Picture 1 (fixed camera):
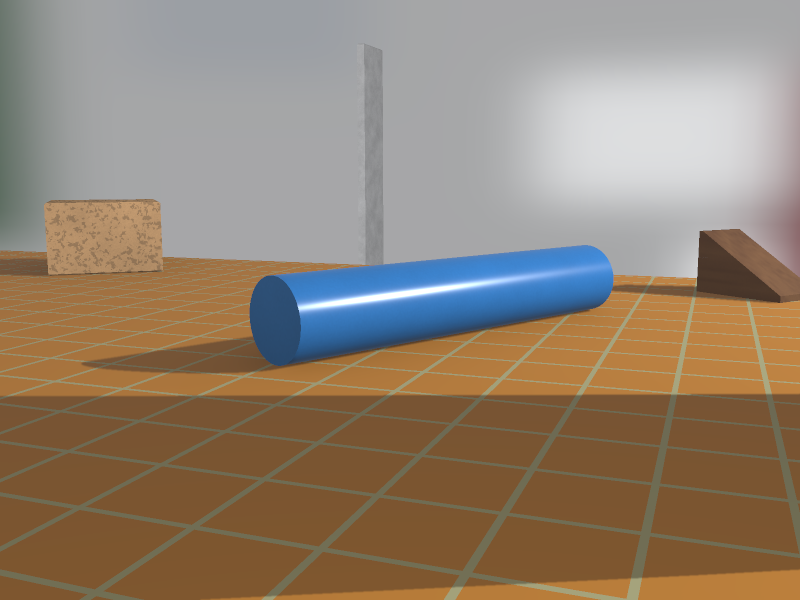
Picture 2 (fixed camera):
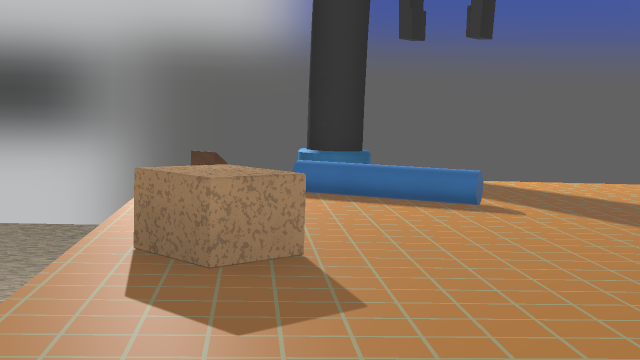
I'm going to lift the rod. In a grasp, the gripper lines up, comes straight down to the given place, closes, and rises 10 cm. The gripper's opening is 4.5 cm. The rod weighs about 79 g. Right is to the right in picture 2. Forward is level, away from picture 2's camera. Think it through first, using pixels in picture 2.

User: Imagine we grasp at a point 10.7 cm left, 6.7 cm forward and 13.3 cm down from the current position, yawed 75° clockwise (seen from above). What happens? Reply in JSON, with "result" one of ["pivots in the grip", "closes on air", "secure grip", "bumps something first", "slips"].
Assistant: Open fingertips: (289, 203) and (309, 197)
Their height above the table: -0.7 cm
Way in: a finger hits the table at (301, 196).
Answer: {"result": "bumps something first"}
